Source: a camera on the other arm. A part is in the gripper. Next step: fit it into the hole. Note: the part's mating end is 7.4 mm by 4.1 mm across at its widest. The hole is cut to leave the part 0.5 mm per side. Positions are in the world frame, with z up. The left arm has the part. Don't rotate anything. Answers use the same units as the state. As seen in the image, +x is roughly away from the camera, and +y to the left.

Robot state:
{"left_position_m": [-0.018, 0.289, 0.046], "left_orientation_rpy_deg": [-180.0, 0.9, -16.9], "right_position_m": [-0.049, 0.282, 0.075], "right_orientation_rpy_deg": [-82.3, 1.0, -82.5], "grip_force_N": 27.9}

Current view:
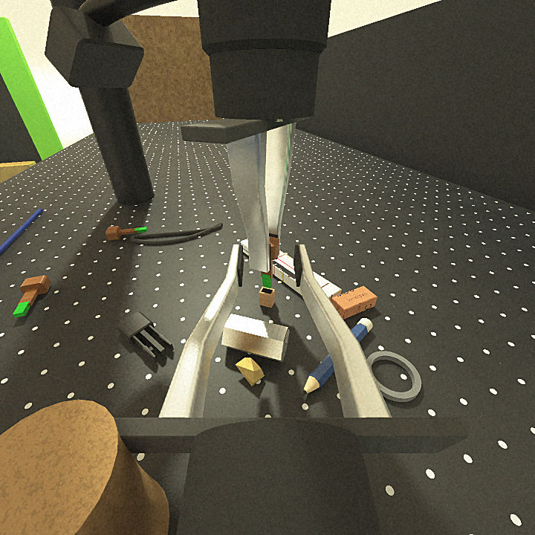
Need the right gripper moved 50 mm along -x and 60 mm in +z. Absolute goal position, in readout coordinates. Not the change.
[-0.099, 0.282, 0.135]
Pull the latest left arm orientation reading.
[-180.0, 0.9, -16.9]
